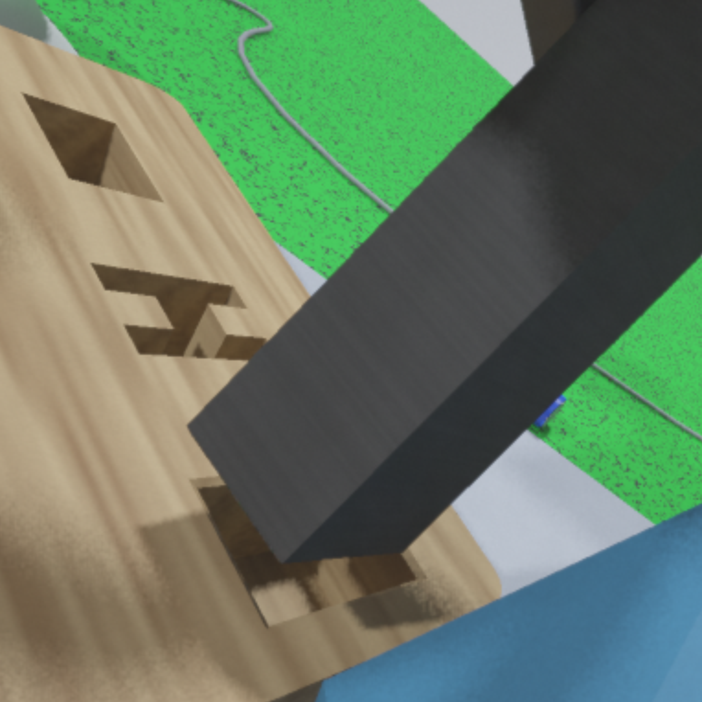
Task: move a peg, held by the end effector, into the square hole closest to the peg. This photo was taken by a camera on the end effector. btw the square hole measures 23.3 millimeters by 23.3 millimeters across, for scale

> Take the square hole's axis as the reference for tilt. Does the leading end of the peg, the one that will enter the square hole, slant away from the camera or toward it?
toward

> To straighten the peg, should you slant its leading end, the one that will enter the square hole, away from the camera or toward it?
away

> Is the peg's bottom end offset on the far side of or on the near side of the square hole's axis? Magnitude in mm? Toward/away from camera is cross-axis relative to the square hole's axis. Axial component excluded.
Near side, 5.0 mm

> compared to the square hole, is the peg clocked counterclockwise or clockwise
counterclockwise

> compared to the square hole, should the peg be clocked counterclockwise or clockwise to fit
clockwise

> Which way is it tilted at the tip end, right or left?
left

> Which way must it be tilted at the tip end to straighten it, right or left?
right

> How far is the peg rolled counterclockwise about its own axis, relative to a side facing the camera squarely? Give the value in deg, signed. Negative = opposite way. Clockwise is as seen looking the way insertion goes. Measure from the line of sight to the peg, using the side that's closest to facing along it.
-32.8
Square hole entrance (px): (318, 533)
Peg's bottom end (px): (301, 499)
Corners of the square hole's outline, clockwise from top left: (199, 483), (352, 468), (420, 576), (272, 621)
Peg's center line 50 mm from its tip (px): (563, 234)
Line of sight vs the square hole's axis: 43.7 degrees
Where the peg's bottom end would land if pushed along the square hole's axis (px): (273, 542)
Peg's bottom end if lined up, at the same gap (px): (346, 492)
